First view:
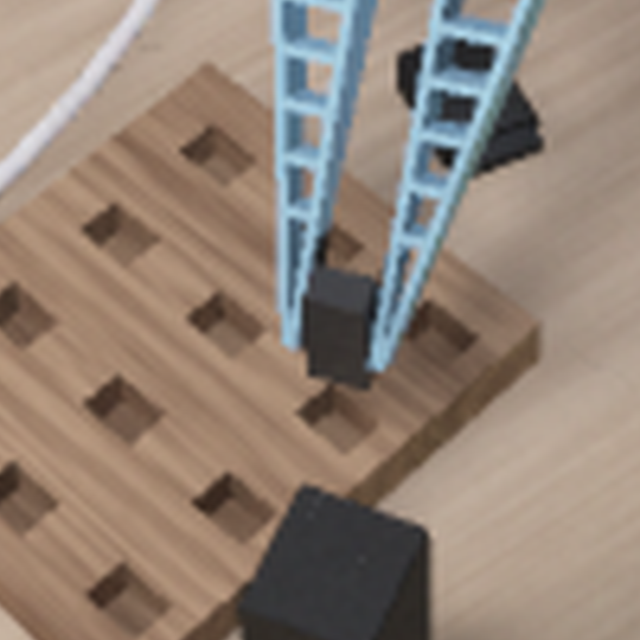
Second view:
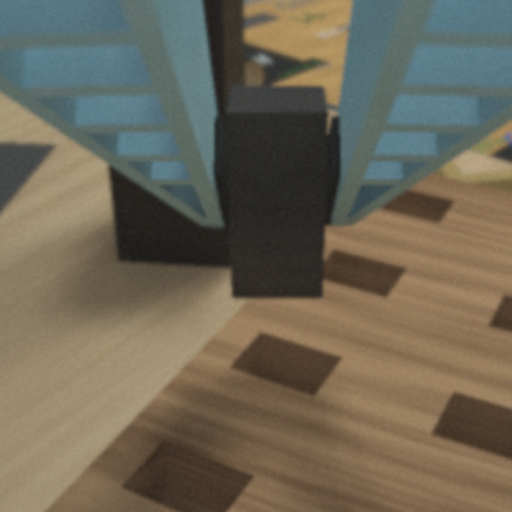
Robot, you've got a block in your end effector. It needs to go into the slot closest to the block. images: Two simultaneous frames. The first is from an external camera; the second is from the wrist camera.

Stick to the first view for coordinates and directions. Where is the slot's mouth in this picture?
(338, 419)
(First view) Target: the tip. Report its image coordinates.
(344, 368)
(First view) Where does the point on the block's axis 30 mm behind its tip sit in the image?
(339, 292)
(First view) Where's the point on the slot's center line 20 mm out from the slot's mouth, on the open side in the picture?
(334, 371)
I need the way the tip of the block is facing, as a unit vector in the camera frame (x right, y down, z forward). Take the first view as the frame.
[0.06, 0.59, 0.81]
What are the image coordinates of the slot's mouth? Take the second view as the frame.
(286, 362)
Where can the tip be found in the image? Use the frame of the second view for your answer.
(277, 282)
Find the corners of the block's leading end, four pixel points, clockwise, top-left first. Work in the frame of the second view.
(236, 268), (317, 268), (319, 298), (234, 298)
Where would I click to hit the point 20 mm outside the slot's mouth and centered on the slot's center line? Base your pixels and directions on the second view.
(286, 266)
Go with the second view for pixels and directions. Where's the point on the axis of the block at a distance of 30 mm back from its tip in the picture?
(277, 109)
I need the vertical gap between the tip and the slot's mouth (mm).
18.5 mm
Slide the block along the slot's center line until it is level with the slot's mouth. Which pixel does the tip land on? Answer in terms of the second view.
(277, 371)
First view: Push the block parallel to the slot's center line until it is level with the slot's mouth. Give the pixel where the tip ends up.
(347, 411)
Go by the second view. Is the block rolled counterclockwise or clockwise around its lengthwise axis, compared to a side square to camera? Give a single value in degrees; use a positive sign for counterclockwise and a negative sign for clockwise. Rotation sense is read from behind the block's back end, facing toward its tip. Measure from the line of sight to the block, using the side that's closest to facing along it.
0
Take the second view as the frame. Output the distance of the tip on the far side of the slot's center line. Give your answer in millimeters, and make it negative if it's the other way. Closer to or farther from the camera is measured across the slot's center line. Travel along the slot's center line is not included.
-2.5
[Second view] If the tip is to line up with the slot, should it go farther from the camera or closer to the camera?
farther
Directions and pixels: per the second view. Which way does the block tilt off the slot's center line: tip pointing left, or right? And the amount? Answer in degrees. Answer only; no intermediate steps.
0 degrees
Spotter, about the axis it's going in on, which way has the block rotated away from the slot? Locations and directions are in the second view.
Counterclockwise
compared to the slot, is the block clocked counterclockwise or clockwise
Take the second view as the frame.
counterclockwise
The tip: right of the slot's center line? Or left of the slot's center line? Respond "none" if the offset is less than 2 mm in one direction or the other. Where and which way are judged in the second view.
none
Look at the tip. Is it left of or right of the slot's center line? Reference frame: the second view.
left
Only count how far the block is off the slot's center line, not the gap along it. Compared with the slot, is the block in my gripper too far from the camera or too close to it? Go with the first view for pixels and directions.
It's too far from the camera.
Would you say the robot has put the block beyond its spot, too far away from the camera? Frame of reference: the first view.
Yes
